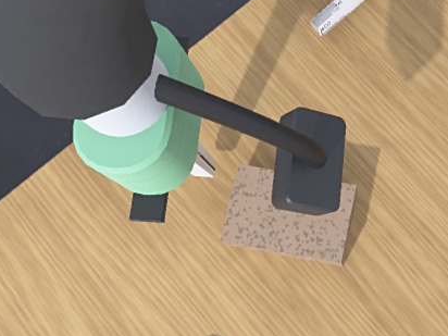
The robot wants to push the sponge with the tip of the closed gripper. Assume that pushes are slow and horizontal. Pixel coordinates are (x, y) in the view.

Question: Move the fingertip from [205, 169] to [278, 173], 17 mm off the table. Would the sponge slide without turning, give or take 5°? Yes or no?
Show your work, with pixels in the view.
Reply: In the view, it goes mostly right.
The center of mass is at [290, 215].
The push's line passes above the center of mass.
Pushing right, above the center of mass, turns it clockwise.
Answer: No
